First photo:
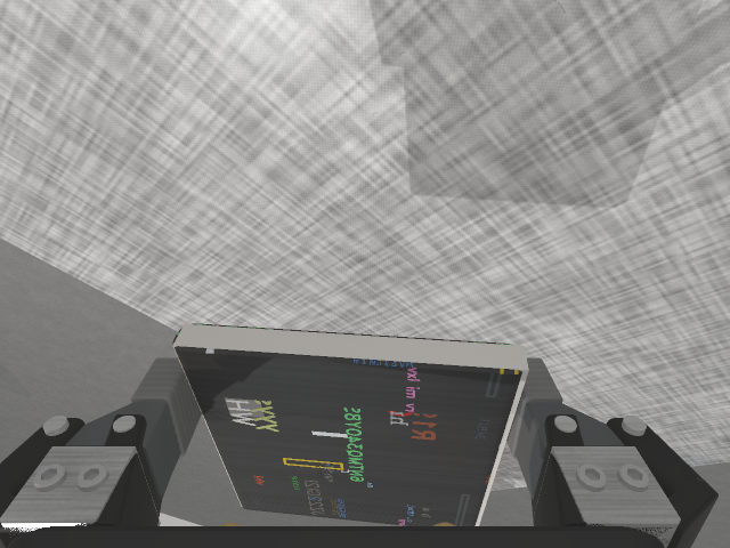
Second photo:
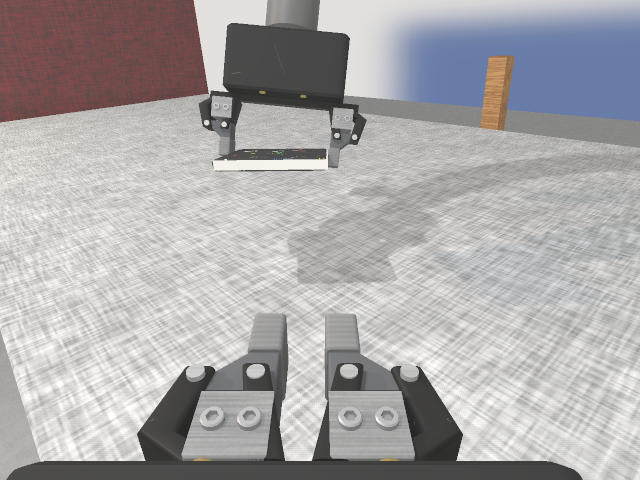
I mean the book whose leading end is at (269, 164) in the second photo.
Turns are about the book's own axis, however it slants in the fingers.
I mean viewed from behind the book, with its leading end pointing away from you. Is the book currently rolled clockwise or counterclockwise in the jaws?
Clockwise

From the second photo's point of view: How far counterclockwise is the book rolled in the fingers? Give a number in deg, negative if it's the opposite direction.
6

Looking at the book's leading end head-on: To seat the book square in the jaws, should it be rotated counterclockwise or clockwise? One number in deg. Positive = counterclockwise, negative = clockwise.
-6
